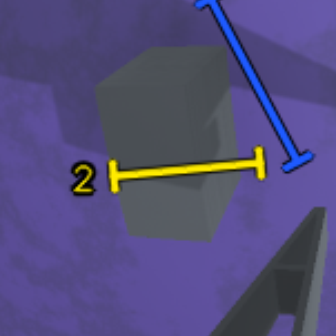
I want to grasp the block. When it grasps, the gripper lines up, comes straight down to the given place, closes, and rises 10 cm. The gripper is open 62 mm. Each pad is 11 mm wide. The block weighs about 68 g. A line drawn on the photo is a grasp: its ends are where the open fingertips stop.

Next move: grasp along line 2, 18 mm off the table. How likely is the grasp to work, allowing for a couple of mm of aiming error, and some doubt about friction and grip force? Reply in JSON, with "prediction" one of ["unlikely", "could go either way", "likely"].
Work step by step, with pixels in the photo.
Open fingertips: (113, 176) and (260, 162)
Way in: clear.
The fingers overlap it by 27 mm from their tips.
Width at the pads: 32 mm
Once gripped, the pads press on it about 5° from head-on.
Weight: about 68 g
Center of mass: (176, 138), 15 mm horizontally from the middle of where it's gripped
The pads can hold that.
Answer: {"prediction": "likely"}
